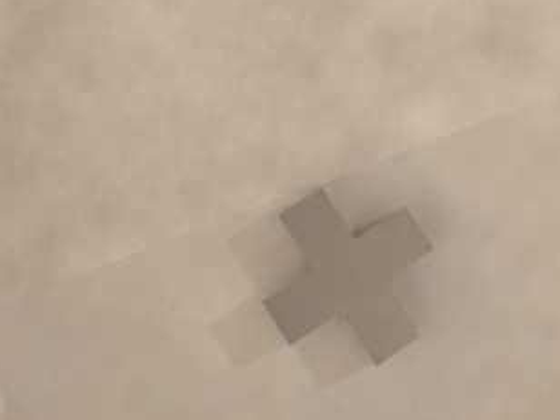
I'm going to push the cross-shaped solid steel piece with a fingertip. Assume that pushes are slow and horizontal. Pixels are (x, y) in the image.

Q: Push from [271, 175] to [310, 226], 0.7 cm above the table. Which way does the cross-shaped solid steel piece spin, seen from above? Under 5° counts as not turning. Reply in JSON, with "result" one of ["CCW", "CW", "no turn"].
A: {"result": "no turn"}

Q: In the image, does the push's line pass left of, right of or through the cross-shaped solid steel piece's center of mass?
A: Through it

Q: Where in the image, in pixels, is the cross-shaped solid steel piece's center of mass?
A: [348, 274]
